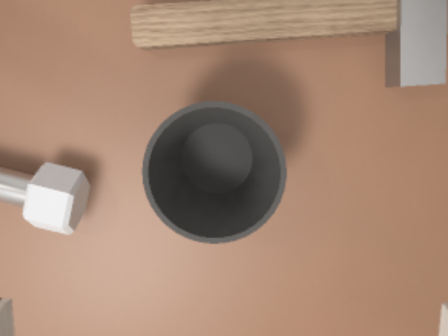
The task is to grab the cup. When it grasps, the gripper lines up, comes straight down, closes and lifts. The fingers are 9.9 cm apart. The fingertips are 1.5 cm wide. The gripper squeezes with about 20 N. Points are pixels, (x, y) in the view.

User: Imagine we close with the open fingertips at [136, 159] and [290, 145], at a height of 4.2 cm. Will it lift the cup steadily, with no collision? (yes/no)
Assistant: yes
